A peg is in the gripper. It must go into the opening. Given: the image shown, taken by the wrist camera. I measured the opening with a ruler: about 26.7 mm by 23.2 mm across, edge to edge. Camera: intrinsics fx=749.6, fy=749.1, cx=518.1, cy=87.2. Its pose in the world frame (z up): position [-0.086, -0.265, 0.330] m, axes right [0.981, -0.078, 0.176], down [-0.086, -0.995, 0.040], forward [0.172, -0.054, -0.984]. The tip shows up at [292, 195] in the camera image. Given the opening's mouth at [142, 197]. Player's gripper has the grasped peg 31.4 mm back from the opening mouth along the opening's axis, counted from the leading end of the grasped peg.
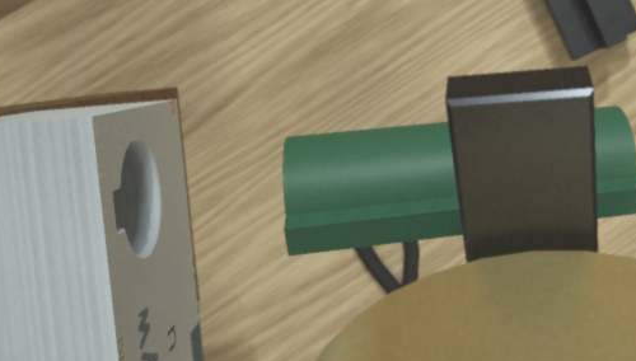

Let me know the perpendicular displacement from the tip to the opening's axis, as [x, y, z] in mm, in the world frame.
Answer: [0.0, -0.4, -18.9]
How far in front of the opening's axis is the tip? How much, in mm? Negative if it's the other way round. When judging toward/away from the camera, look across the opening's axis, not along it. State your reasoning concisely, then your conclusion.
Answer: Tip at [292, 195], opening at [142, 197]
Gap along the axis ≈ 31.4 mm
Pushed straight in, it lands at [107, 214]
Its miss has a component of 35.3 px toward the viewer
Scale that way ≈ 1.88 px/mm
Offset = 35.3 / 1.88 = 18.8 mm
Final answer: +18.8
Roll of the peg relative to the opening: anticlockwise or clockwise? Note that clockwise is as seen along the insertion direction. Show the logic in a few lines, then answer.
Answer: Across its tip, its midline runs from [284, 145] to [299, 241]
Matched to the opening, that would run from [286, 137] to [297, 251]
So it's rolled about 24° anticlockwise
Final answer: anticlockwise
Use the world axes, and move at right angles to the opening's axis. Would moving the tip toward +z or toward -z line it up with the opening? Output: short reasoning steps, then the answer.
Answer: Move toward the bottom of the picture ≈ -2.6 mm, along [0.00, -0.99, 0.16]
Move away from the viewer ≈ 18.8 mm, along [0.00, -0.16, -0.99]
z: -2.6 × 0.16 + 18.8 × -0.99 = -19.0 mm
Final answer: -z
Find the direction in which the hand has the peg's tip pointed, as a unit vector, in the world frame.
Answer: [-1.00, 0.00, 0.00]
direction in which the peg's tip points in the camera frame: [-0.98, 0.09, -0.17]
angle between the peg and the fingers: 99°
